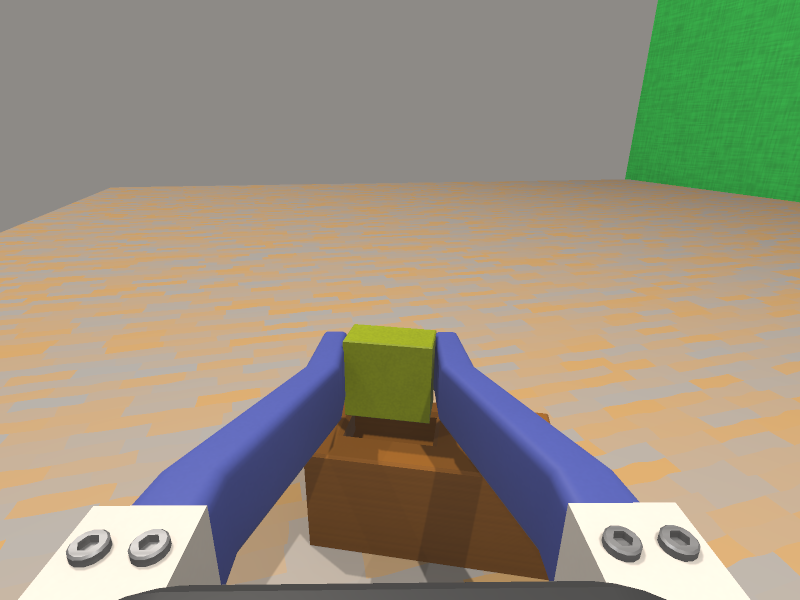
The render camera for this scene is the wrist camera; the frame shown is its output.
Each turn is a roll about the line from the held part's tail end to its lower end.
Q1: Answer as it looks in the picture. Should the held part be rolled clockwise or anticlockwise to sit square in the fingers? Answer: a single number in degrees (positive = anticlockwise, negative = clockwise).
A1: 10
